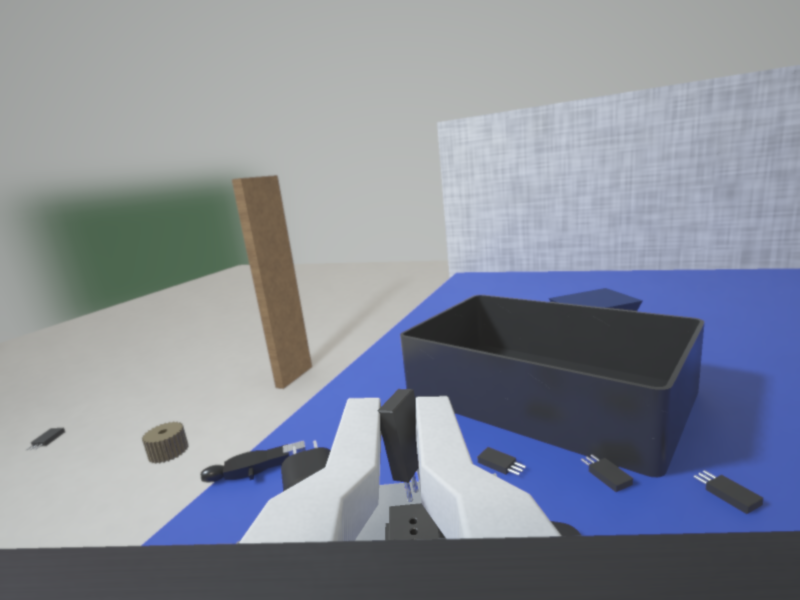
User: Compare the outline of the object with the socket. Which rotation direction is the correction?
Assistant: Counterclockwise
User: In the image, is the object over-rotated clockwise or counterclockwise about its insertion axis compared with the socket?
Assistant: clockwise
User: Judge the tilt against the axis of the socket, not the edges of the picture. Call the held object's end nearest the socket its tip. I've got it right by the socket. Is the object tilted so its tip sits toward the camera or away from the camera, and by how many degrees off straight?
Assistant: Tip toward the camera, 3°
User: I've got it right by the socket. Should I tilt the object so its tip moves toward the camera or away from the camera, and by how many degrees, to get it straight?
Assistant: Tip away from the camera, 3°
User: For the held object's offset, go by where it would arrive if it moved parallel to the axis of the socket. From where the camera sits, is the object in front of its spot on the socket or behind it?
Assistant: behind
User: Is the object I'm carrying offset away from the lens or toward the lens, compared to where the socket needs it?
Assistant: It's offset away from the lens.
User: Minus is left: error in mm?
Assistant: 2 mm
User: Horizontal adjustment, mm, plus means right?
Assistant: -2 mm
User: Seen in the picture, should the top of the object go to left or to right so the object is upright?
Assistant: right
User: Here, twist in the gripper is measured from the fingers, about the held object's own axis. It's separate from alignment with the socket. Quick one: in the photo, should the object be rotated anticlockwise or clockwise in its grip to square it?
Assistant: It should be rotated anticlockwise in its grip.
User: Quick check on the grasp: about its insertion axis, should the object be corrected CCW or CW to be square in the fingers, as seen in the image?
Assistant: CCW
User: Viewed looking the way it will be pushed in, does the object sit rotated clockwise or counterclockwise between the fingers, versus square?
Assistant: clockwise
